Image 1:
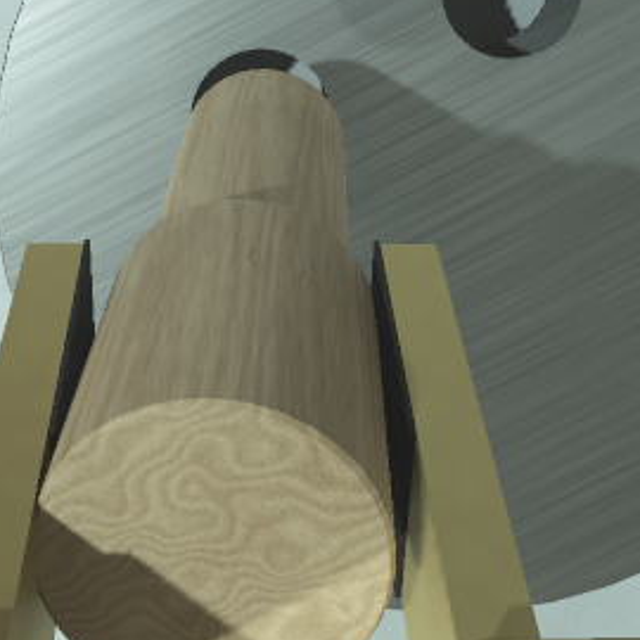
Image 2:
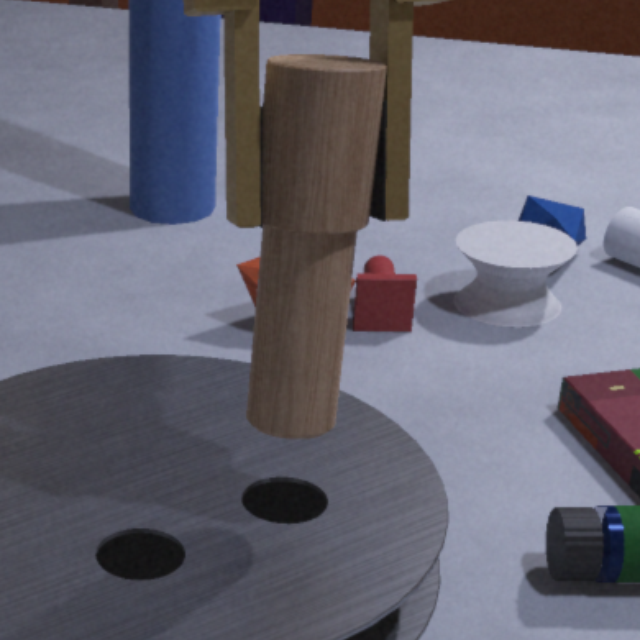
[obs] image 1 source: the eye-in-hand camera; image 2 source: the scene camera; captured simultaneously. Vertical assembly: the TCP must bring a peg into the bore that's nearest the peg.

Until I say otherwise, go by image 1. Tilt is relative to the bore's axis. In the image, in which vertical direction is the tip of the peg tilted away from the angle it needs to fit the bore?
Up
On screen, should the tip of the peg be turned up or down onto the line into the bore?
down
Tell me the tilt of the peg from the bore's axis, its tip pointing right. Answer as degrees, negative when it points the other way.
4.1
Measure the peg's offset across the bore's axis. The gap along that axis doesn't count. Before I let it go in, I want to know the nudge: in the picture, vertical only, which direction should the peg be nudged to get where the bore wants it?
Down
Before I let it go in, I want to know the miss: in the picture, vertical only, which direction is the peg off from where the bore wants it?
Up
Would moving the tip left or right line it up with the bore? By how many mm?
0.0 mm
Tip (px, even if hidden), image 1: (264, 141)
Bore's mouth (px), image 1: (260, 118)
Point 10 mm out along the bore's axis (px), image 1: (262, 128)
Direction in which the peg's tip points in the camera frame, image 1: [0.05, -0.30, 0.95]
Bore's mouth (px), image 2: (284, 499)
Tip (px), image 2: (289, 425)
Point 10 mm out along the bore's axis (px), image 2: (286, 472)
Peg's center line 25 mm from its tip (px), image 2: (297, 346)
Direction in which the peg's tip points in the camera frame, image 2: [-0.03, 0.91, 0.41]
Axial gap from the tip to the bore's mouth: 27.7 mm
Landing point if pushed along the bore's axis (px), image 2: (285, 501)
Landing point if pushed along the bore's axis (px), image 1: (260, 112)
